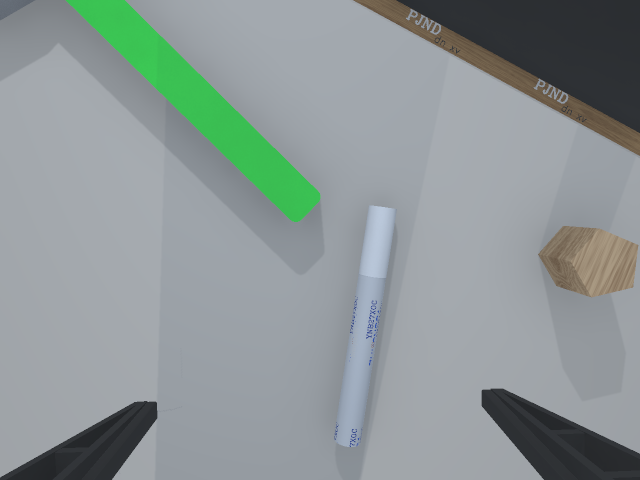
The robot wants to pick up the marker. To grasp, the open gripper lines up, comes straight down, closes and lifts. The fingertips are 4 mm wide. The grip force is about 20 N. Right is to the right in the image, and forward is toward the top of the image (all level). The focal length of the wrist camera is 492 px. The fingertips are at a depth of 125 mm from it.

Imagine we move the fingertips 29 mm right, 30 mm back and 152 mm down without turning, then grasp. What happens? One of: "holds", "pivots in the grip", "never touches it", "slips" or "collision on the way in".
never touches it

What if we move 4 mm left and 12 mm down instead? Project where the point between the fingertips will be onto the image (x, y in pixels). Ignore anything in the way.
(306, 384)
